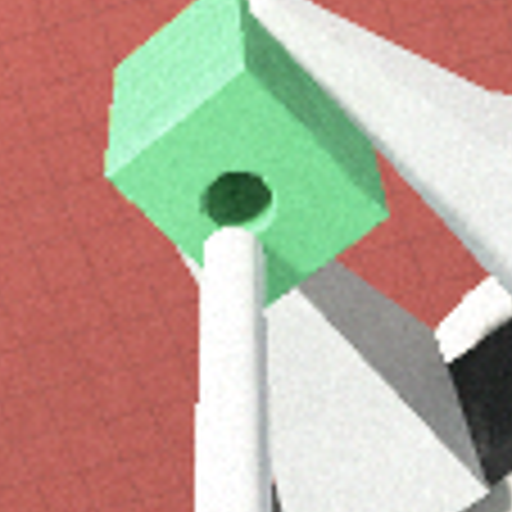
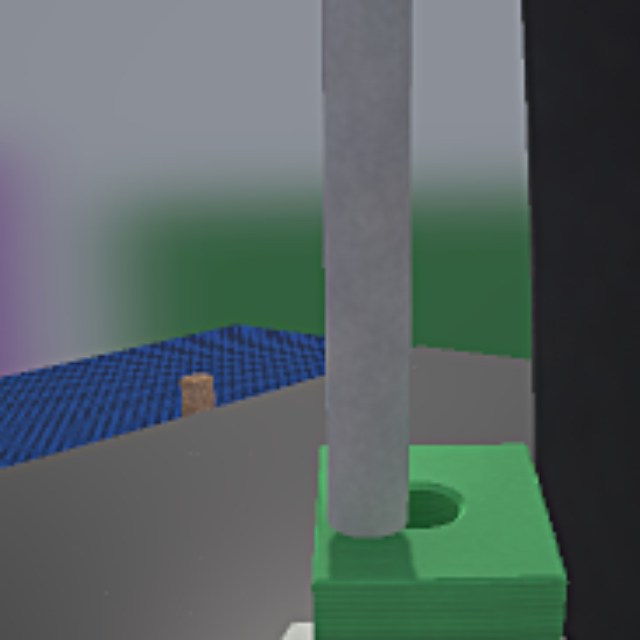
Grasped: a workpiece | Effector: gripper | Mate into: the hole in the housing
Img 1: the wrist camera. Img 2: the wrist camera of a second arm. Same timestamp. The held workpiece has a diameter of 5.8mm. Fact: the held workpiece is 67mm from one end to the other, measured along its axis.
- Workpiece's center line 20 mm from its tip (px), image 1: [233, 370]
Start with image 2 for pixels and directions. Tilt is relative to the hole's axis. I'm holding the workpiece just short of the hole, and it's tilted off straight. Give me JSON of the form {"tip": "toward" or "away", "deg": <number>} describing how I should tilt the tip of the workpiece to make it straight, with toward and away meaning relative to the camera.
{"tip": "away", "deg": 2}
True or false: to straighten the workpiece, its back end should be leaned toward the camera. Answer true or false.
true
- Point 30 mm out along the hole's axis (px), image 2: [423, 109]
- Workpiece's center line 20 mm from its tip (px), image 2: [367, 253]
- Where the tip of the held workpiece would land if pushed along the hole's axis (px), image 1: [233, 250]
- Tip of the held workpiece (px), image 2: [367, 519]
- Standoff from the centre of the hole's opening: 0.7 mm
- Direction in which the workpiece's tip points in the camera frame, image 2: [0.00, 0.98, 0.22]
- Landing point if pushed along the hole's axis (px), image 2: [367, 527]
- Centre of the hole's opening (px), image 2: [416, 504]
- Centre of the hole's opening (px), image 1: [238, 204]
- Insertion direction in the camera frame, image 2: [0.00, 0.97, 0.25]
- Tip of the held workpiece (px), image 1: [233, 254]
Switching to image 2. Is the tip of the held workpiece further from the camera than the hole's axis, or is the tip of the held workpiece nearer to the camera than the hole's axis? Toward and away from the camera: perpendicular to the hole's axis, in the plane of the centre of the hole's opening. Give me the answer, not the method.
Nearer
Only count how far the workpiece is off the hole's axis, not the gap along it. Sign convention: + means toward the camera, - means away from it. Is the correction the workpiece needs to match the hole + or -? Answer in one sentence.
The correction is -.
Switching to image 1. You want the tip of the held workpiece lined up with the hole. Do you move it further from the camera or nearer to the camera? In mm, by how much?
5.1 mm nearer
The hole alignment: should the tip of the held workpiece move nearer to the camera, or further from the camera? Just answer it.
Nearer
